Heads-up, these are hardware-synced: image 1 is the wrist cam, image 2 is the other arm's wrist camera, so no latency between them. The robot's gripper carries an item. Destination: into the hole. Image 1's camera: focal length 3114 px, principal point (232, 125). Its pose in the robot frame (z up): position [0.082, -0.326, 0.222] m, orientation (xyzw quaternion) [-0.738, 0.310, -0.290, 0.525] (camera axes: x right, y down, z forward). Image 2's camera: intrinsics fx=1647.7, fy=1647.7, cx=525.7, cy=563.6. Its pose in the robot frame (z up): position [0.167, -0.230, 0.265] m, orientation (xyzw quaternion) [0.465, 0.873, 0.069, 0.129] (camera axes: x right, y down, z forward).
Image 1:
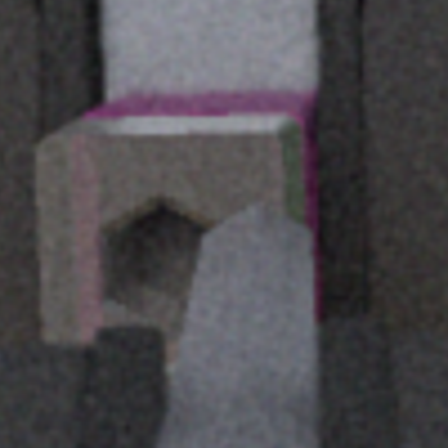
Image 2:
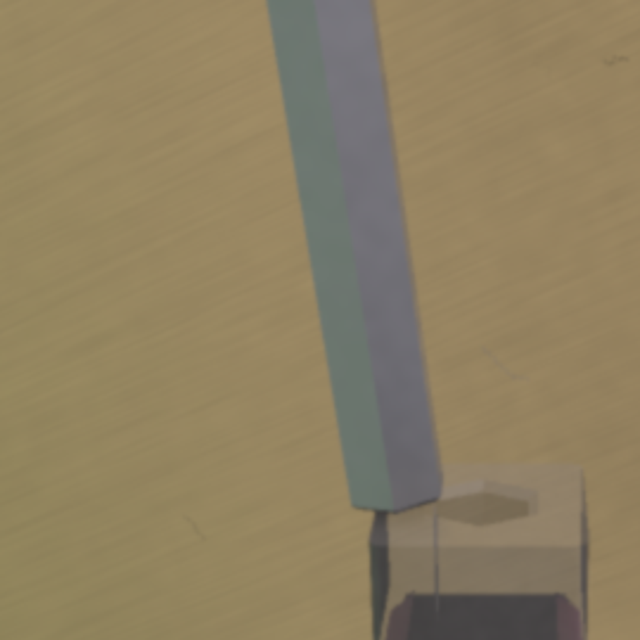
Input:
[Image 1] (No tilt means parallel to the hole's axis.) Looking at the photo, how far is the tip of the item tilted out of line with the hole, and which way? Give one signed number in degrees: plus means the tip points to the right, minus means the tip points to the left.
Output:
-7°
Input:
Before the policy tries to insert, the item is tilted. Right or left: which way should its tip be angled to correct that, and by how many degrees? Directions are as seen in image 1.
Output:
Right, 7 degrees
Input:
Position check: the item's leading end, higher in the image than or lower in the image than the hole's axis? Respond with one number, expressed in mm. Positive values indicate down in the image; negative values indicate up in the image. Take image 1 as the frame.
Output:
-0.5
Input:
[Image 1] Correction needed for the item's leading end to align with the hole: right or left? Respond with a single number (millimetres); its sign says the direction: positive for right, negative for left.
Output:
-4.8
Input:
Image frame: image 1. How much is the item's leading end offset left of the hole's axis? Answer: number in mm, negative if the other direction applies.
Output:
-4.8
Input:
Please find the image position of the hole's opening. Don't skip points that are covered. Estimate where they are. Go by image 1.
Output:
(162, 268)
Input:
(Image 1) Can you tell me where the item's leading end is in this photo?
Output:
(258, 262)
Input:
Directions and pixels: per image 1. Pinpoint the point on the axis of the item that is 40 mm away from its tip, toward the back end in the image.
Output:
(245, 425)
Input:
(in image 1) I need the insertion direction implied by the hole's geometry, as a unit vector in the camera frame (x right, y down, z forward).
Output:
[0.13, -0.11, 0.99]
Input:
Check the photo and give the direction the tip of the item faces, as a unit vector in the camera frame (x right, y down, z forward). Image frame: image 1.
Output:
[0.02, -0.10, 0.99]
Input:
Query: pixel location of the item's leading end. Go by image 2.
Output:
(398, 497)
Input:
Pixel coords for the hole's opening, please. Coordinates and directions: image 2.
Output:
(481, 502)
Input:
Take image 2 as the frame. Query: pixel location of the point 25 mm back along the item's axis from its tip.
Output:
(330, 58)
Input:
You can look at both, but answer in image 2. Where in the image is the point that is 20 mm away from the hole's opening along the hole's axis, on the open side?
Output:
(477, 158)
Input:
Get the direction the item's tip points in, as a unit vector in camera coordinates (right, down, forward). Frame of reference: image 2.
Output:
[0.11, 0.91, 0.40]
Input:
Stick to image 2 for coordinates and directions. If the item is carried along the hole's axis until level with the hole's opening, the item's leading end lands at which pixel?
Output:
(399, 503)
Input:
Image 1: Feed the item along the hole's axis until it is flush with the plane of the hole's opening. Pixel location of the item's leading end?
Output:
(259, 260)
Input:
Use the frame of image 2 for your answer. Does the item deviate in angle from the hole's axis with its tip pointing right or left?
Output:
right
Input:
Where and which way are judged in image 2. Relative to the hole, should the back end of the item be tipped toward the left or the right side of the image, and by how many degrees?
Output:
Toward the right side, 6 degrees
